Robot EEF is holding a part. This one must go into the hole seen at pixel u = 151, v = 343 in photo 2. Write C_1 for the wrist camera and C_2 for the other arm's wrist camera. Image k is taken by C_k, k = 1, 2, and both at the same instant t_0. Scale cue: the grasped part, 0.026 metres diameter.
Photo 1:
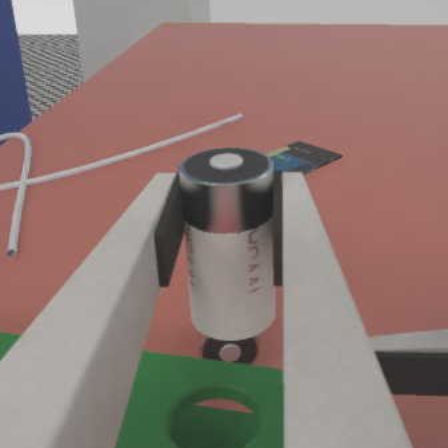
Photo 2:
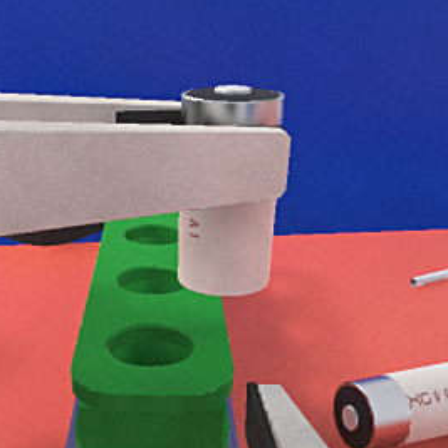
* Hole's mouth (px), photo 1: (214, 418)
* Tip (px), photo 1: (233, 313)
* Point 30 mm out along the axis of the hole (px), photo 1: (209, 334)
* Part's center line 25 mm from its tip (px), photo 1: (230, 243)
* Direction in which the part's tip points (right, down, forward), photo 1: [0.01, 0.92, 0.40]
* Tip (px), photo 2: (223, 279)
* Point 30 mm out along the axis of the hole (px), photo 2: (151, 250)
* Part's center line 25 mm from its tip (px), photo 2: (227, 192)
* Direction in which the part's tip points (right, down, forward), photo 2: [0.00, 0.86, 0.51]
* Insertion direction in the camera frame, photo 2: [0.00, 0.86, 0.51]
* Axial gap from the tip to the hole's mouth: 21.7 mm
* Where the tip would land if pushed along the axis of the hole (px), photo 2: (219, 346)
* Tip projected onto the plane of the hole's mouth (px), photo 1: (235, 369)

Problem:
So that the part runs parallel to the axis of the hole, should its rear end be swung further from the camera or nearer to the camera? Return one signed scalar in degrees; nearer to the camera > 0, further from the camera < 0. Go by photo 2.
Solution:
0.5

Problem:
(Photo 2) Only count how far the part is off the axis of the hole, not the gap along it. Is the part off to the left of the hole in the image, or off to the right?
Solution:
It's off to the right.

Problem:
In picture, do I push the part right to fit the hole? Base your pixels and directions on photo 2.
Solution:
No

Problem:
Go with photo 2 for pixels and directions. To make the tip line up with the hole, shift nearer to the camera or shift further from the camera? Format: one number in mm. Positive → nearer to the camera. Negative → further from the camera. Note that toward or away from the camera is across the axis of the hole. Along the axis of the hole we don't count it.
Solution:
-0.3

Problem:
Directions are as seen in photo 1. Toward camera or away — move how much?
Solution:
19.5 mm toward the camera.

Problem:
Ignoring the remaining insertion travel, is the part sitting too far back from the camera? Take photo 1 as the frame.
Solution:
Yes.

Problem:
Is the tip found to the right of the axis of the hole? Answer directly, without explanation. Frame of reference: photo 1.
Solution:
Yes

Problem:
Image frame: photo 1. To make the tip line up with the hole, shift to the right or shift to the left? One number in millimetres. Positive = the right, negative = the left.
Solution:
-7.2
